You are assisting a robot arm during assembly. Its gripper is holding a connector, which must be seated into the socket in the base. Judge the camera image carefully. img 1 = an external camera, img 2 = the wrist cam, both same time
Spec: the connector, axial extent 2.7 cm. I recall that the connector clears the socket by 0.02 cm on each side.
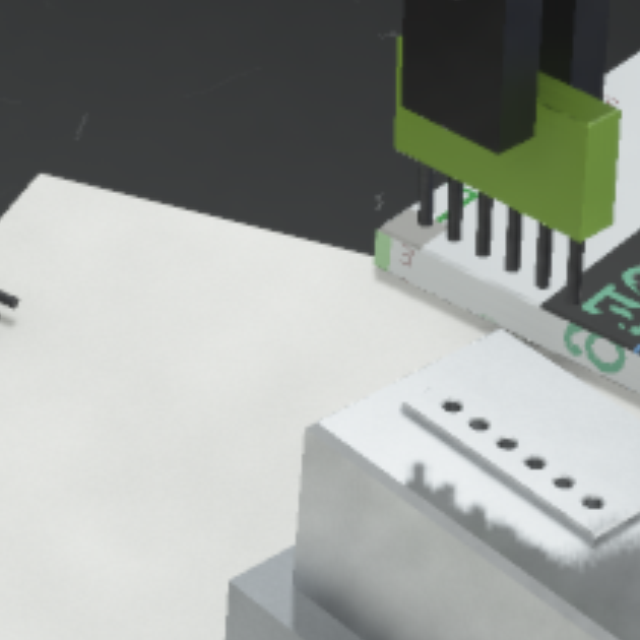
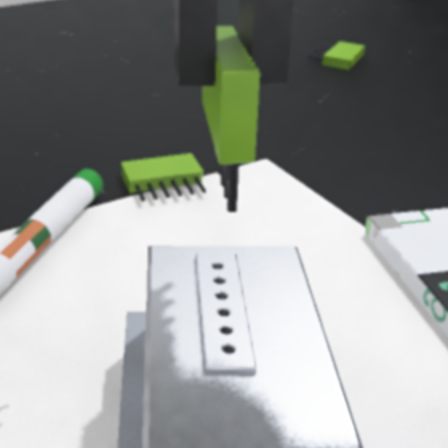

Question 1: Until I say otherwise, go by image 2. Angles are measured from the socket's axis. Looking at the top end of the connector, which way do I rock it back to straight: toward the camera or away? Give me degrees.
Toward the camera, 3°

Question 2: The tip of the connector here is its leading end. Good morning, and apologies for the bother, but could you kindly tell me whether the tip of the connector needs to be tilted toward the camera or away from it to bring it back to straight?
Away

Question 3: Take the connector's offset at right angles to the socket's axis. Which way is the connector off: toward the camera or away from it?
Away from the camera, 7 mm.

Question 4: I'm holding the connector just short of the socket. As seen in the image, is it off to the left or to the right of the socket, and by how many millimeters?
To the left, 1 mm

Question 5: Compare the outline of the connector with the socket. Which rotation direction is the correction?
Clockwise

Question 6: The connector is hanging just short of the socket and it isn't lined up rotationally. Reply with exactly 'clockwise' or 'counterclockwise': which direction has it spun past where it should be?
counterclockwise
